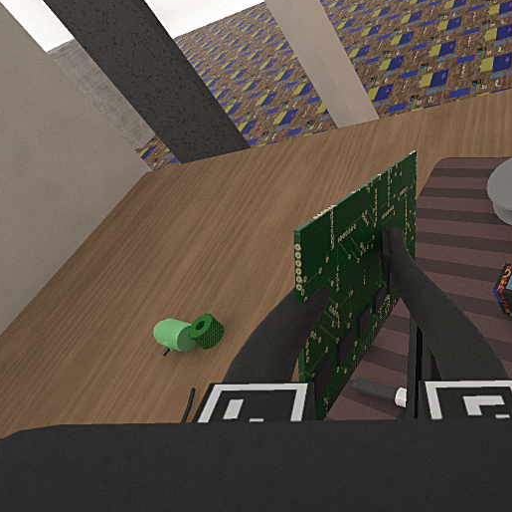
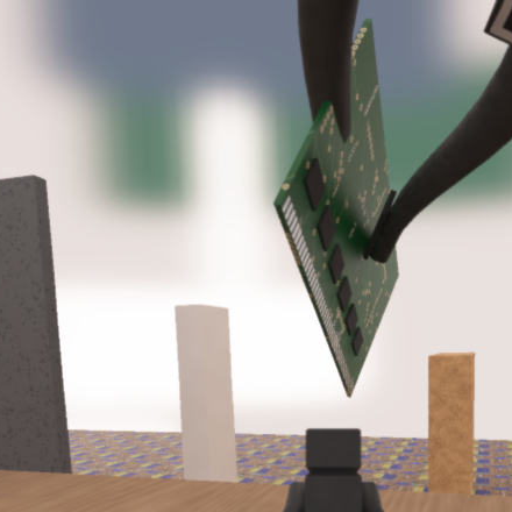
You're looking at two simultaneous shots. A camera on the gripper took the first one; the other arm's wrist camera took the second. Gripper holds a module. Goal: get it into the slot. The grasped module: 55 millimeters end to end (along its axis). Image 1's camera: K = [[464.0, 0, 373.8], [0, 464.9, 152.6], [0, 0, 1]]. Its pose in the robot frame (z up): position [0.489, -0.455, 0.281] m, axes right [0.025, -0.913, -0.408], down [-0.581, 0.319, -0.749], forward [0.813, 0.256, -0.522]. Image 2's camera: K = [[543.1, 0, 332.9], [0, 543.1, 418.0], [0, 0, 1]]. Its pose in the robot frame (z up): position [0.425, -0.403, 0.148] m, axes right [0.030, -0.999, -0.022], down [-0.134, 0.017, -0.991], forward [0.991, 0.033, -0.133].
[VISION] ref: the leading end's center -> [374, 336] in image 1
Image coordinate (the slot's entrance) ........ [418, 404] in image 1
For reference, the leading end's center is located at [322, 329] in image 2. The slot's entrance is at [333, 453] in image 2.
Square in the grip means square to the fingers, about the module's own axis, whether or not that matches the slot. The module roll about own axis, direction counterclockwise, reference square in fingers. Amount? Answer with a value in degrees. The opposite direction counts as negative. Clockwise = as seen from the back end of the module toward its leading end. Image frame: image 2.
-21

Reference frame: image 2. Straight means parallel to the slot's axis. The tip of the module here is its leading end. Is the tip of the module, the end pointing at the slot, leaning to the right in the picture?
No

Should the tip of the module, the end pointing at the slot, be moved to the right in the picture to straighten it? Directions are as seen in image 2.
Yes

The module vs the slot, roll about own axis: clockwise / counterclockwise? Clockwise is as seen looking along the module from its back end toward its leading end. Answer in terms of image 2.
clockwise

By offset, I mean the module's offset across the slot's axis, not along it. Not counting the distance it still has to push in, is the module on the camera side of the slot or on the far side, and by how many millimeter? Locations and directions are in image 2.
On the camera side, 2.1 mm.

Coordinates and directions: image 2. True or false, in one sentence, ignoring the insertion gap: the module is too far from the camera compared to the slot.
False, it is not too far from the camera.

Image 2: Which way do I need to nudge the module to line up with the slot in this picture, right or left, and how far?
Right, 3.0 mm

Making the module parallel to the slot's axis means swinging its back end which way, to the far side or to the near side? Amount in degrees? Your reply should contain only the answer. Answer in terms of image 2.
9° to the near side

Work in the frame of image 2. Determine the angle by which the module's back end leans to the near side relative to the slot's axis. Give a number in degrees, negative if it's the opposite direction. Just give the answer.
-9
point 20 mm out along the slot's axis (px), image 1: [398, 362]
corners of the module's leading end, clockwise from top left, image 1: [409, 277], [413, 277], [312, 439], [306, 437]
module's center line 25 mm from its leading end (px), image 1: [373, 267]
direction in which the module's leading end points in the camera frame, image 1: [0.00, 0.98, 0.19]
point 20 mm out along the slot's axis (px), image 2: [333, 382]
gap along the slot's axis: 34.8 mm
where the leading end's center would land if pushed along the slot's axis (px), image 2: [322, 452]
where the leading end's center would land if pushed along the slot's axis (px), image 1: [410, 411]

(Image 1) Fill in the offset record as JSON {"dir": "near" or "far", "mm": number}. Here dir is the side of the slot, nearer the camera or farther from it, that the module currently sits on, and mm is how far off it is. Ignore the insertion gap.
{"dir": "near", "mm": 0.9}

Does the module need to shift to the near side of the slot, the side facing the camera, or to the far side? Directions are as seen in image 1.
far
